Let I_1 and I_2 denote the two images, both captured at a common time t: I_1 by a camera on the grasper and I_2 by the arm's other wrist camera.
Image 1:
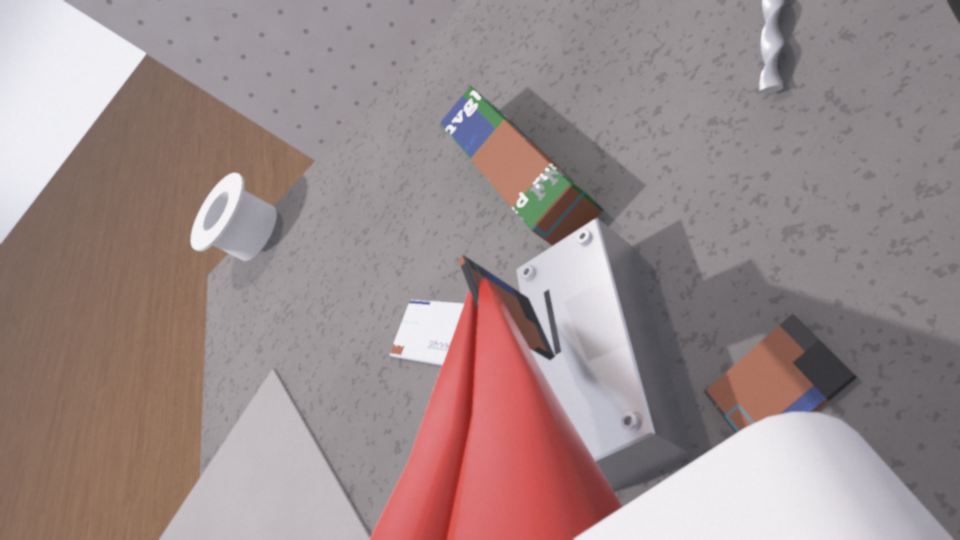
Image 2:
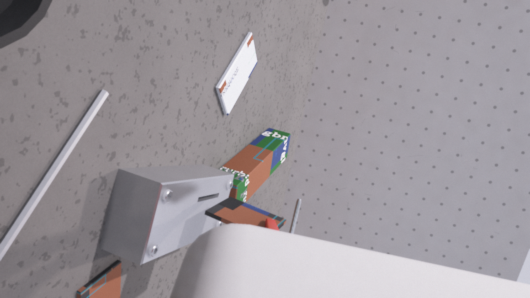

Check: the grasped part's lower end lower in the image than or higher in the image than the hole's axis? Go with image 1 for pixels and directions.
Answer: Lower
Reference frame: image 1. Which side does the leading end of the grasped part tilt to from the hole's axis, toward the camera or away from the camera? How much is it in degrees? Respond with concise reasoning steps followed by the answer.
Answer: Leading end at [539, 328]
30 mm back along its center line: [476, 289]
If it were straight, that would be at [471, 287]
The difference has a component of 4.5 px toward the camera
At about 2.25 px/mm, that's 4.5 / 2.25 = 2.0 mm
Its rear end leans asin(2.0 / 30) = 4° that way, so its leading end points away from the camera
Answer: 4° away
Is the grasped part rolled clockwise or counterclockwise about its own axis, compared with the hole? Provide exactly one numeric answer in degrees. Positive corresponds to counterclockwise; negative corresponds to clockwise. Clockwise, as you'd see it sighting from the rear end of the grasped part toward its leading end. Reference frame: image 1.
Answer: 11
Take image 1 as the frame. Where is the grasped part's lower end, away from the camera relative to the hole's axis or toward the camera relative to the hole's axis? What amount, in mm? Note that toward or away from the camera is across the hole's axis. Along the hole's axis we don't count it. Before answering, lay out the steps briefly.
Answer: Image 1: leading end at [539, 328], hole at [552, 321]
Image 2: leading end at [217, 204], hole at [208, 197]
Let g be the gap along the axis, d the offset away from image 1's camera, and s the offset downward in image 1
s ≈ 3.9 mm
In image 1 it looks 2.0 mm out along the axis: 0.72 g + 0.7 d - 0.01 s = 2.0
In image 2 it looks 2.1 mm across the axis (down is positive): -0.78 d - 0.62 s = 2.1
Solving: g = 8.5 mm, d = -5.8 mm
Answer: 5.8 mm toward
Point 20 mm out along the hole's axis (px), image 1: [510, 295]
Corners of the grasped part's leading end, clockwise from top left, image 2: [205, 210], [229, 196], [229, 200], [204, 214]
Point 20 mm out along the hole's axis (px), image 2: [244, 209]
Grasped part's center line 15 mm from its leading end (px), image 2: [244, 216]
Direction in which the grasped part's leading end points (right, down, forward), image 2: [-0.89, -0.32, 0.34]
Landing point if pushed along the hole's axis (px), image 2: [202, 199]
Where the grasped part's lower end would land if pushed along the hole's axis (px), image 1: [556, 338]
